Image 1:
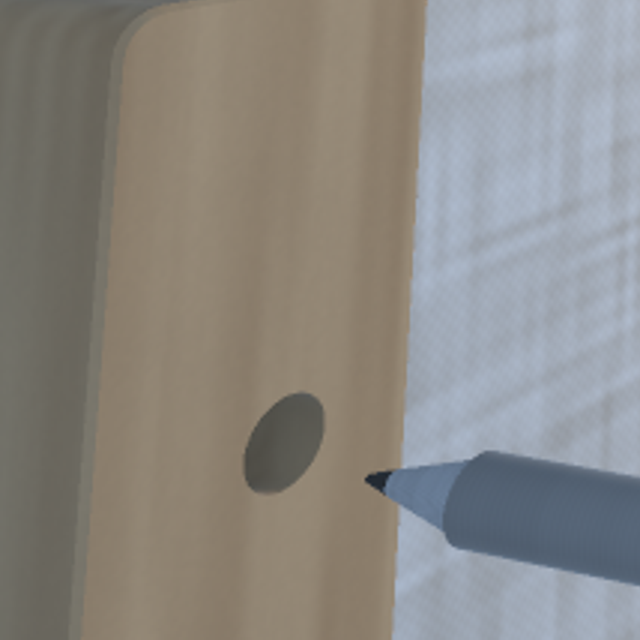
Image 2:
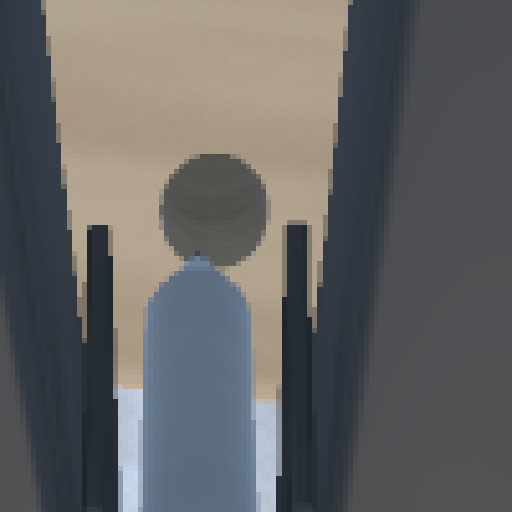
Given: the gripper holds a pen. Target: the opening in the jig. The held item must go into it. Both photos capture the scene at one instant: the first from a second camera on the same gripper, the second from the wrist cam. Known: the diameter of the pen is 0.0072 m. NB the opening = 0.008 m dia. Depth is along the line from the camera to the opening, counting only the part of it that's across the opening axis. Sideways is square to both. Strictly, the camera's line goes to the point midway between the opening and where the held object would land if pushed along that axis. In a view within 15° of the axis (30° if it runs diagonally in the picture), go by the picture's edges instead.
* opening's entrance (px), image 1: (285, 443)
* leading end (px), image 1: (368, 478)
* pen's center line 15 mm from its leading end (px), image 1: (507, 505)
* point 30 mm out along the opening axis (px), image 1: (558, 494)
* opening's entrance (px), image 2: (214, 211)
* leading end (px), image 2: (197, 257)
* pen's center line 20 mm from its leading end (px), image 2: (198, 374)
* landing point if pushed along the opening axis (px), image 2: (197, 203)
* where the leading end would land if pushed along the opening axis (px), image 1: (279, 460)
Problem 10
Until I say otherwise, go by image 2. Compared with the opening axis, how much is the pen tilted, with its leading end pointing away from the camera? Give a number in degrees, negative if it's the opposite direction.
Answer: 0.0
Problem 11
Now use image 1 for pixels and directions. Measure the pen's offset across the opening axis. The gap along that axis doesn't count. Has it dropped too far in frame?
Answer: Yes
